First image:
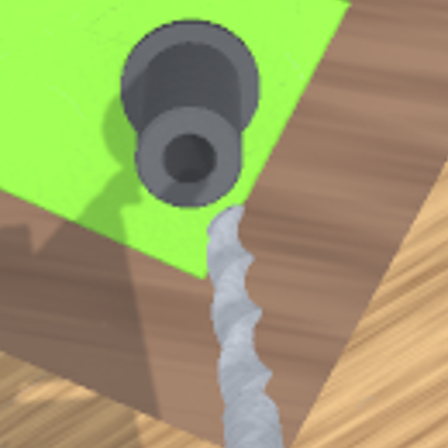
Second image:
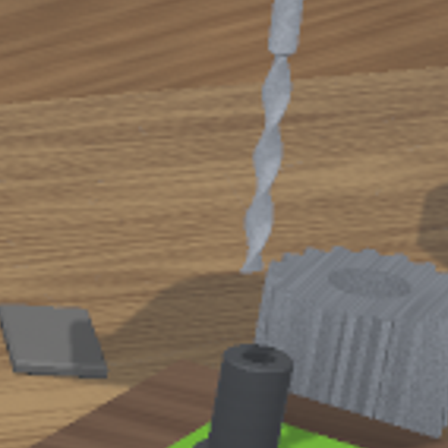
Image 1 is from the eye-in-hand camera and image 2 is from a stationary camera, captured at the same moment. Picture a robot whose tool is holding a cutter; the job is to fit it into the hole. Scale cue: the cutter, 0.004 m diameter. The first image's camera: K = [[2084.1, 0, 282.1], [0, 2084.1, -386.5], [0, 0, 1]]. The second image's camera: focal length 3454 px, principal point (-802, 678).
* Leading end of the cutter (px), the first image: (225, 220)
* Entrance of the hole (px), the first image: (189, 159)
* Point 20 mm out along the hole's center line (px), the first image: (187, 263)
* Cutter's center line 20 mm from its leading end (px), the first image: (239, 326)
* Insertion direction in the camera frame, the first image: [-0.04, -0.18, 0.98]
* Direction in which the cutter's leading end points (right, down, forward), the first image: [-0.08, -0.13, 0.99]
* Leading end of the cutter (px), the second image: (252, 269)
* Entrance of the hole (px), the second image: (258, 356)
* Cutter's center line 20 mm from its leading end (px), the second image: (269, 141)
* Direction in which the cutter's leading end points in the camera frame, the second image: [0.03, 0.86, 0.51]
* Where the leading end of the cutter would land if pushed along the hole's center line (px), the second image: (236, 355)
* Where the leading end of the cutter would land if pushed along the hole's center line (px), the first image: (223, 152)

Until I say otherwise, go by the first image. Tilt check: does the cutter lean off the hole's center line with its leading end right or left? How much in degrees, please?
Left, 2 degrees

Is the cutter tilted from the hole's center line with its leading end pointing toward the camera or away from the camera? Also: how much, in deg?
Away, 3 degrees

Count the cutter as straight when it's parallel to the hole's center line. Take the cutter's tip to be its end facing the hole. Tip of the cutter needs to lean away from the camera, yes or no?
No

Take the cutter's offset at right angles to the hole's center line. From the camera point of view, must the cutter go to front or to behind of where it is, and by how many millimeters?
To behind, 0.7 mm

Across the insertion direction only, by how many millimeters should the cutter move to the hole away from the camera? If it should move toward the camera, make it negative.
+0.7 mm

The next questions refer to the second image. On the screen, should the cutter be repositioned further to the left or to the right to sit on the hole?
It should be repositioned further to the right.
